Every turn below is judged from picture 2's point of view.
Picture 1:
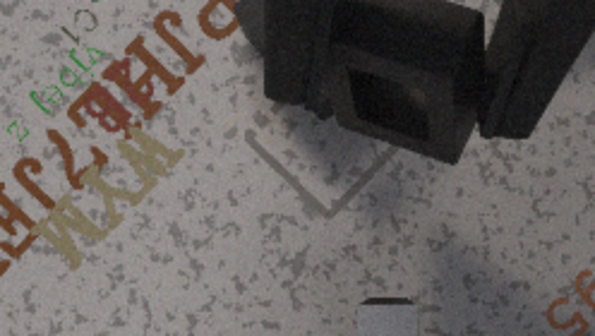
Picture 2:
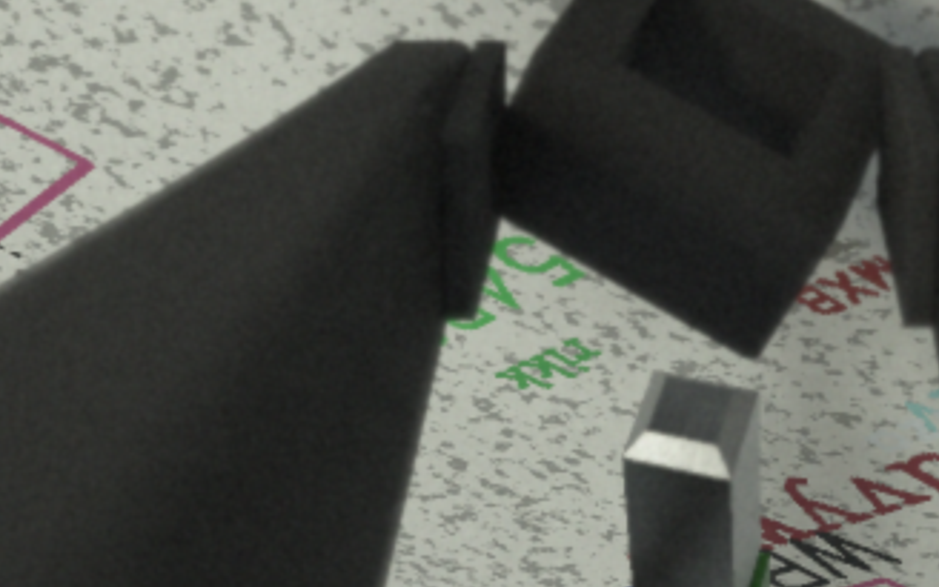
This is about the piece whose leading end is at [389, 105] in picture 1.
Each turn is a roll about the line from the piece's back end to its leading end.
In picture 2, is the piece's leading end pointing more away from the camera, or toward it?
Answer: Away
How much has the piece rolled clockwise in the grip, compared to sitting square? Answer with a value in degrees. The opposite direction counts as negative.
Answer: 19
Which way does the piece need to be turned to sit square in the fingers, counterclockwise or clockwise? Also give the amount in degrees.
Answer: Counterclockwise, 19 degrees
